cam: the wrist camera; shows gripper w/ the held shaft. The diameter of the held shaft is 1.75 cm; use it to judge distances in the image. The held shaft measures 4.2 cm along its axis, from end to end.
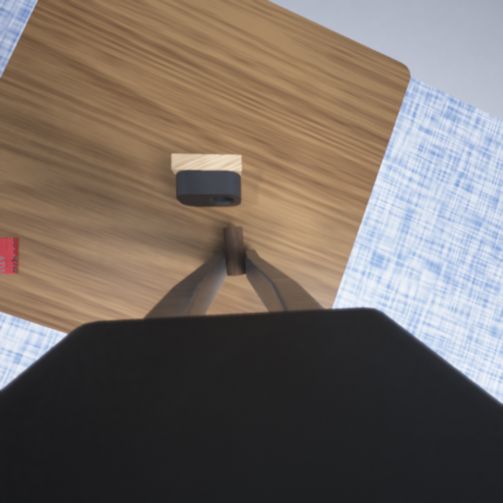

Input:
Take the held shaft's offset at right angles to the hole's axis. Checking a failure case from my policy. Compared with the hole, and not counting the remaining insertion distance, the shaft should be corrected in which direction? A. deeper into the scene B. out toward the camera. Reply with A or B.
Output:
B

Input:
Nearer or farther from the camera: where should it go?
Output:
nearer

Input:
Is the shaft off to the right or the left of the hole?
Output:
It's off to the right.

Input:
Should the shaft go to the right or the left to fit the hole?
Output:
It should go to the left.

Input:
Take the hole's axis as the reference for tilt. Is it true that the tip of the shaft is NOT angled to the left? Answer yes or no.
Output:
no
